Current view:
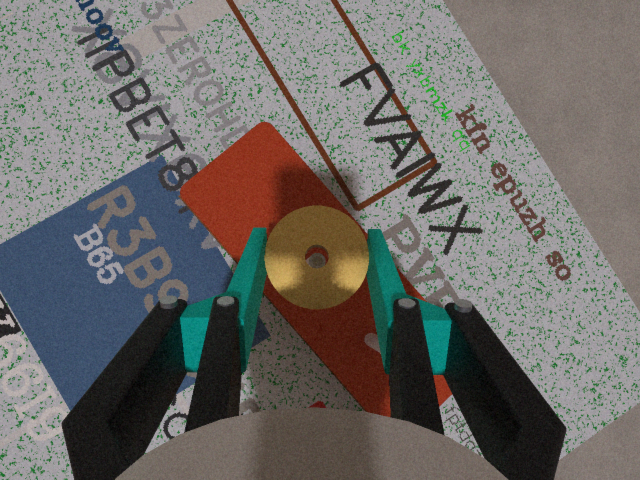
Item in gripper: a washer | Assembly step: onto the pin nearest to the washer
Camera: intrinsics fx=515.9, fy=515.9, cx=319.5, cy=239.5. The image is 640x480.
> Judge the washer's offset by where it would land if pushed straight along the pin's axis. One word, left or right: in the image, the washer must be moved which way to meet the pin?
right
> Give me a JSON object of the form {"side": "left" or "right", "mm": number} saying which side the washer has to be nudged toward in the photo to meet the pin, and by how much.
{"side": "right", "mm": 1.0}
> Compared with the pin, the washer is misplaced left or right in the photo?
Left
